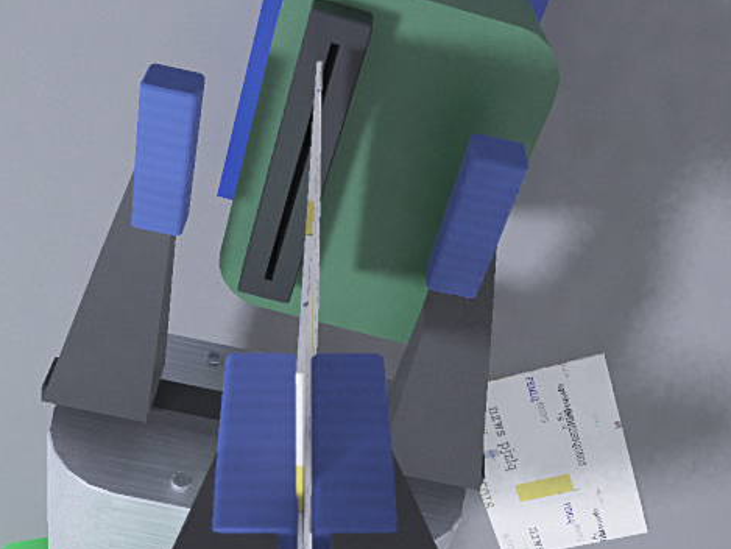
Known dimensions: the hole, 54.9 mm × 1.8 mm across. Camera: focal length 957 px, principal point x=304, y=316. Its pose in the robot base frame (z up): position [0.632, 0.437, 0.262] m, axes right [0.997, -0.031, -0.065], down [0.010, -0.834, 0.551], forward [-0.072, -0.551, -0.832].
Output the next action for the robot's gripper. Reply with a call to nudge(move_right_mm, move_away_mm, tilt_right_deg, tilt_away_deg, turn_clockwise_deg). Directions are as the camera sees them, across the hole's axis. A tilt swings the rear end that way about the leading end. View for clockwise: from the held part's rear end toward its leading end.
nudge(-4.3, -0.5, -2, -5, 15)
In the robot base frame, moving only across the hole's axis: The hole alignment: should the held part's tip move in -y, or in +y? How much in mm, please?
+y, 1 mm
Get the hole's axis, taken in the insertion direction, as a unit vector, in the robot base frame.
[0.00, 0.00, -1.00]
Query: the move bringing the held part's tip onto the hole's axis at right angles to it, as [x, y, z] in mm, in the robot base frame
[-4.2, 1.2, 0.0]
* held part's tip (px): x=318, y=188
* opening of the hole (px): x=299, y=170
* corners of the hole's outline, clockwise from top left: x=330, y=44, x=339, y=47, x=272, y=279, x=264, y=277
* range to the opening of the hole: 19.9 cm
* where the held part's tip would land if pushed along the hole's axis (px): x=319, y=176
